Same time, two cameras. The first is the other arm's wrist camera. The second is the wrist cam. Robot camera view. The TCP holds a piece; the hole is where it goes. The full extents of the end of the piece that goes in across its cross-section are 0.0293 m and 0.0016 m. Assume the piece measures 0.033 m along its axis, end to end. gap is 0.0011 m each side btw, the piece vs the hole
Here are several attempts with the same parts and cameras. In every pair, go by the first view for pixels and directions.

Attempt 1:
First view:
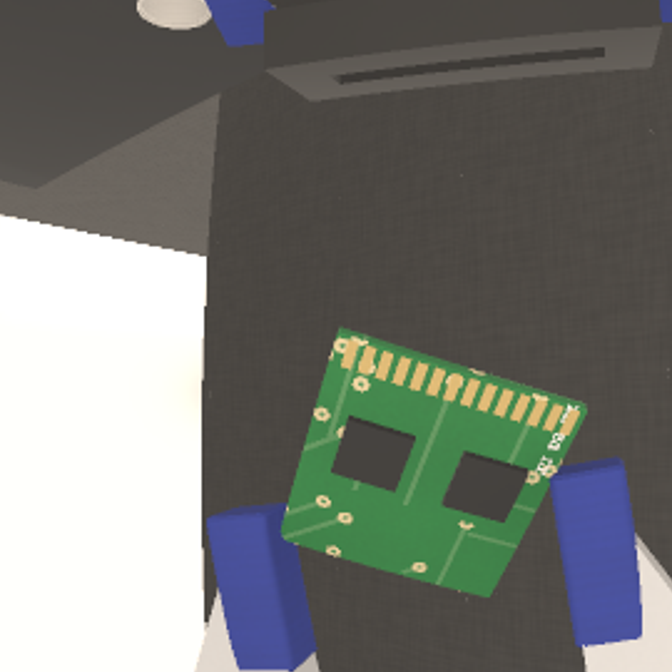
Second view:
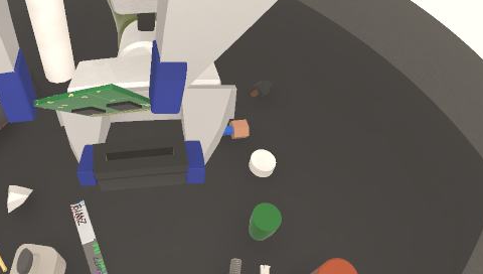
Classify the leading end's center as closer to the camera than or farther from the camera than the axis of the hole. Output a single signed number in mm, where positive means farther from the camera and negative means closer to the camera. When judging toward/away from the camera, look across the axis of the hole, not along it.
0.5

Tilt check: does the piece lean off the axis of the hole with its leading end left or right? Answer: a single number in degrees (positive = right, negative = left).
22.2

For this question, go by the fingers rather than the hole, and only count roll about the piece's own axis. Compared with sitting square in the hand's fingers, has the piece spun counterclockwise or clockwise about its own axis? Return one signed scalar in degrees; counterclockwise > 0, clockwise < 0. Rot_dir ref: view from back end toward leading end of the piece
-1.5

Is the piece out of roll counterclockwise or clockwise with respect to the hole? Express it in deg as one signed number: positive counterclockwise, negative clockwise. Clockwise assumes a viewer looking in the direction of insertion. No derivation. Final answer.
-10.5

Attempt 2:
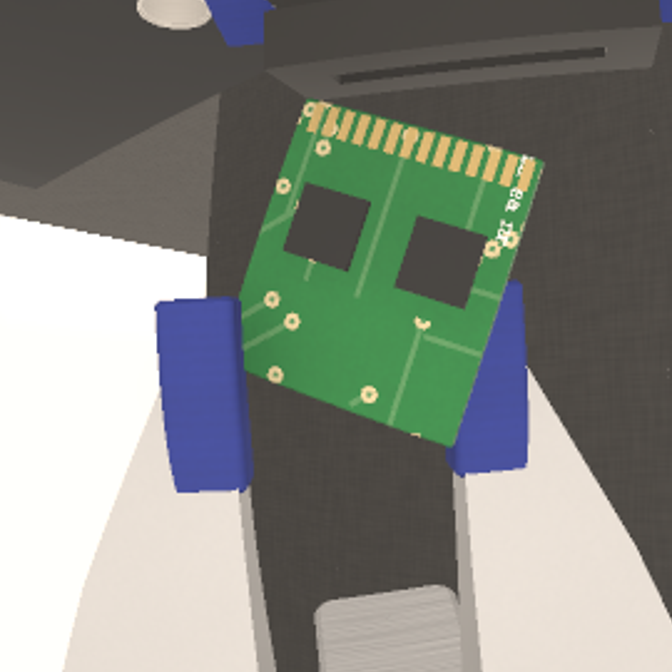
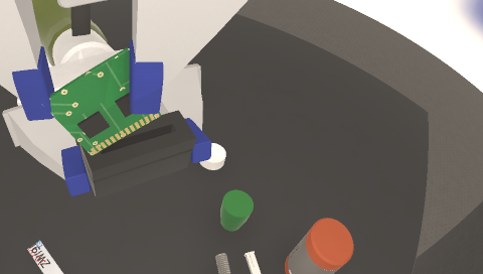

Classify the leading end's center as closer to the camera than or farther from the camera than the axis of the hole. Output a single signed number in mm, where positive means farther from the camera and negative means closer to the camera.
2.2

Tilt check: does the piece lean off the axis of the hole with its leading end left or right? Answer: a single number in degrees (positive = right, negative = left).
21.4

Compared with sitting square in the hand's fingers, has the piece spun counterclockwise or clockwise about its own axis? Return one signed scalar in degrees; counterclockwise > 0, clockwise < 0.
19.7

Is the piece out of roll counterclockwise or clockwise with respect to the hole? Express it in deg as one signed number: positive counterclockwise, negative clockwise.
0.6

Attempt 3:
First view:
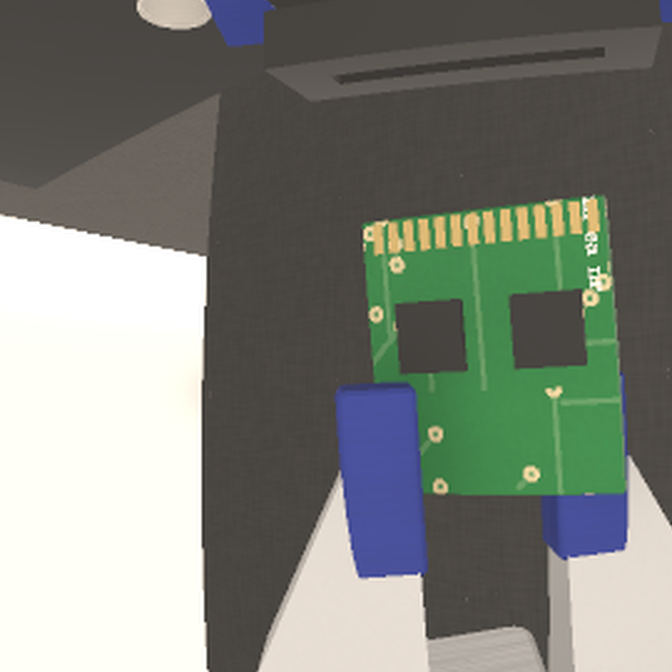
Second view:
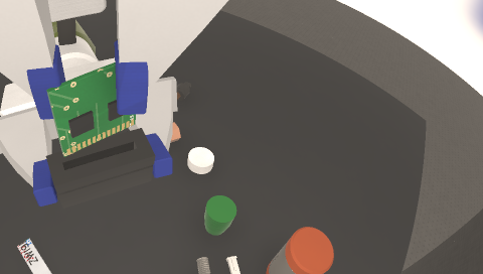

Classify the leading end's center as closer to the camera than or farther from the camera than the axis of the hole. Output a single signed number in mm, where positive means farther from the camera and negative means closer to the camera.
3.4

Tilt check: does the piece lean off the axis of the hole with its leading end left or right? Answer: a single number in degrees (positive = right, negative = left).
-1.0

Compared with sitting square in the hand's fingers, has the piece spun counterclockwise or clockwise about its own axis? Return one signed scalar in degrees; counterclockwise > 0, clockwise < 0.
27.9

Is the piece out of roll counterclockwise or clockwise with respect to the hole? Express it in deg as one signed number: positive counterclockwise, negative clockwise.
10.9

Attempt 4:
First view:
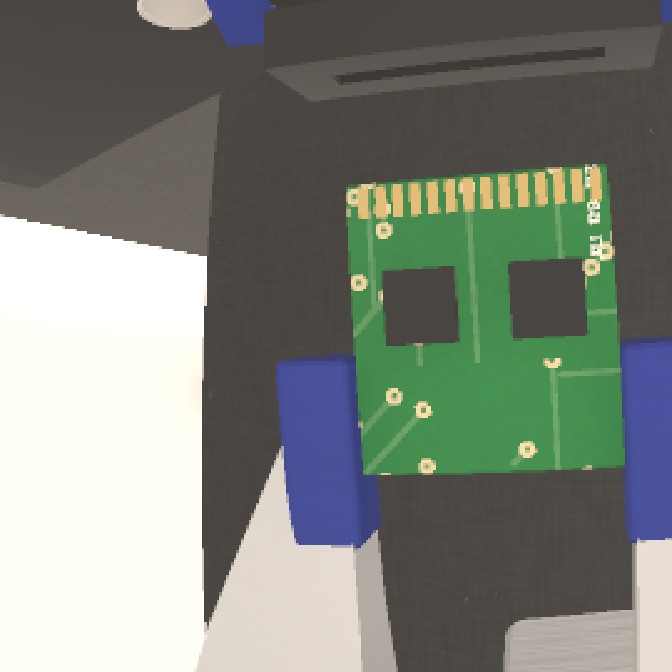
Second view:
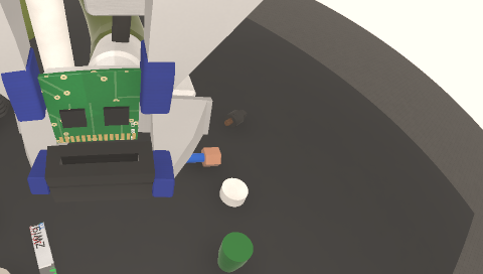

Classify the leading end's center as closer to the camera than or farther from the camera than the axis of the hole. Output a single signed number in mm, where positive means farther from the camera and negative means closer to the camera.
0.0

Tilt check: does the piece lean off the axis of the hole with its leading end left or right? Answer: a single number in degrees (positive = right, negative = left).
0.0

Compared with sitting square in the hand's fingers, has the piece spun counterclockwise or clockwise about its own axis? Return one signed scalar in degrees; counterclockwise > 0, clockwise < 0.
0.0

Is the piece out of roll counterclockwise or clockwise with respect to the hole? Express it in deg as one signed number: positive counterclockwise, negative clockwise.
0.0

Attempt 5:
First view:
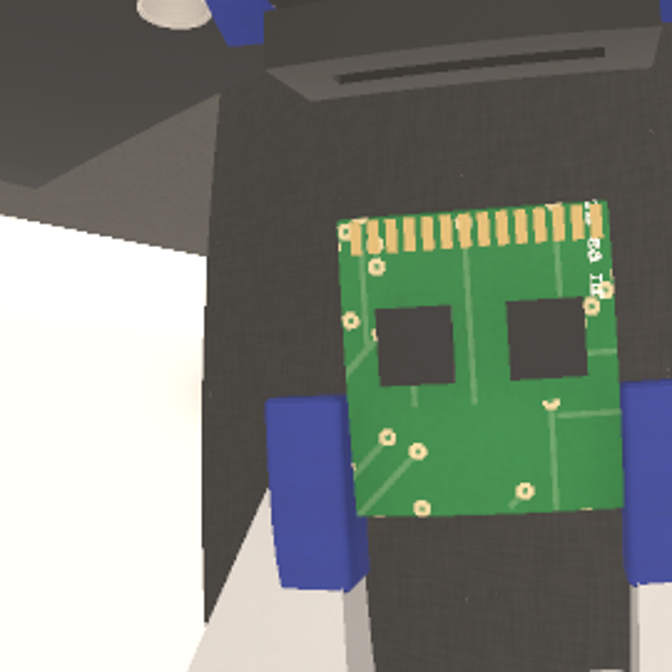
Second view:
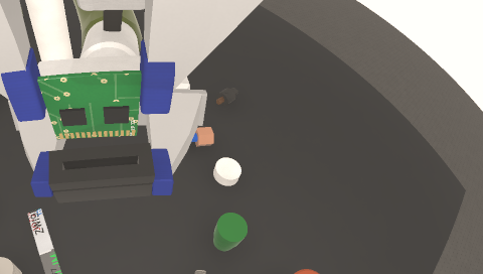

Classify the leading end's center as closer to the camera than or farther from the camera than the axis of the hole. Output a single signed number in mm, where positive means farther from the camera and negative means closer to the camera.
-2.4

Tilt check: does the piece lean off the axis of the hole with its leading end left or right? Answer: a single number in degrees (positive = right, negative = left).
0.0

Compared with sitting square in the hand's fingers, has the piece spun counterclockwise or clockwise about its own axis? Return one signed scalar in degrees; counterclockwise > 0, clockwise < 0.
0.0

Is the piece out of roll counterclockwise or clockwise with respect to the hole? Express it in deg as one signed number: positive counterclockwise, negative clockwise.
-2.5
